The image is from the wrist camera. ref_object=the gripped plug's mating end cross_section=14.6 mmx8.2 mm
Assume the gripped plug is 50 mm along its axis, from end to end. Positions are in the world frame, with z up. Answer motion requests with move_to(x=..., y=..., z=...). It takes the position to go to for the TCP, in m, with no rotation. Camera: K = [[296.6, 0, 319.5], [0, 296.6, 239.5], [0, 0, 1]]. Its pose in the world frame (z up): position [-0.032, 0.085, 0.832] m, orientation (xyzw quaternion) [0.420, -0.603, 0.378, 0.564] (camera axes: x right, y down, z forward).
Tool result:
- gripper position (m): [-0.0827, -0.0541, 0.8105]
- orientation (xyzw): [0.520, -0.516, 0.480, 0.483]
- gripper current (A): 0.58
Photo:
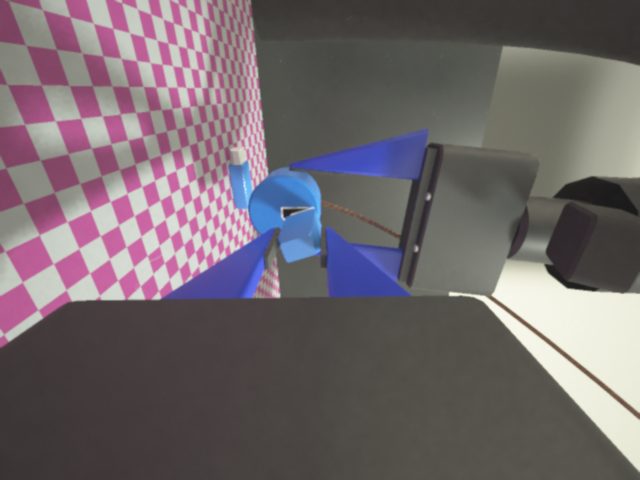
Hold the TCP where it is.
move_to(x=-0.0827, y=-0.0541, z=0.8105)

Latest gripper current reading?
0.58 A
